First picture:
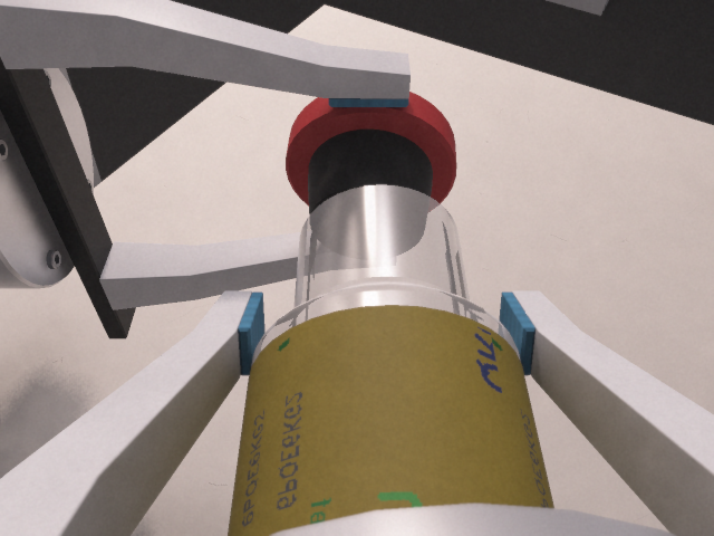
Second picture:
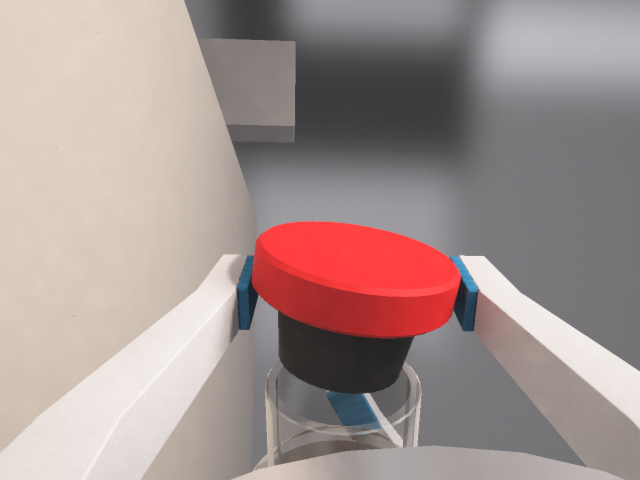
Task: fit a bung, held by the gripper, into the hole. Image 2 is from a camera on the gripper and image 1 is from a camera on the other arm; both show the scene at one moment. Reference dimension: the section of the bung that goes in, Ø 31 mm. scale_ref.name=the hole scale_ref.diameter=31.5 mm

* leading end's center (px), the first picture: [367, 226]
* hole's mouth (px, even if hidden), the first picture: [378, 245]
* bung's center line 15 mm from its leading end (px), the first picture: [370, 179]
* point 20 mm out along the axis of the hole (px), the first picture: [376, 189]
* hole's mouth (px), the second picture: [342, 381]
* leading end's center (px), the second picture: [339, 358]
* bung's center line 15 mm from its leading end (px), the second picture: [350, 297]
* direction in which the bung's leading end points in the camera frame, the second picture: [-0.15, 0.95, 0.29]
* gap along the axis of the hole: 7.7 mm
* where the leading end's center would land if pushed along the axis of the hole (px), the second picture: [338, 387]
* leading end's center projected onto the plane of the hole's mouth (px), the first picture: [367, 249]
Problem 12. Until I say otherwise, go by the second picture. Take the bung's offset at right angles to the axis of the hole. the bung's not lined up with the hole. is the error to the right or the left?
to the left
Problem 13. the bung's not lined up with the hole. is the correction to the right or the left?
to the right
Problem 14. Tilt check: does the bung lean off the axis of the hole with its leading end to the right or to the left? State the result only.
left
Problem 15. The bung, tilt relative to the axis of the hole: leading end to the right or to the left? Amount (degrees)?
8 deg left
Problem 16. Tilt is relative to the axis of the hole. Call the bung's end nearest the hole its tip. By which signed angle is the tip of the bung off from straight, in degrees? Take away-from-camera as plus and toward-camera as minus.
-4°
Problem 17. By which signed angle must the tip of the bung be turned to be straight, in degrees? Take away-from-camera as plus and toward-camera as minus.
+4°
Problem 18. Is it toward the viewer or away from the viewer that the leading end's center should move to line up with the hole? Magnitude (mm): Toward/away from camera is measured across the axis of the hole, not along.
2.5 mm away
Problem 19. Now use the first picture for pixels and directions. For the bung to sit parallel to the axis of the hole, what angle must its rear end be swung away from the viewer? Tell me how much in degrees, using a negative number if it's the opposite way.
8
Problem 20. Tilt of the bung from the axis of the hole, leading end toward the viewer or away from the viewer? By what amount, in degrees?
8 deg away
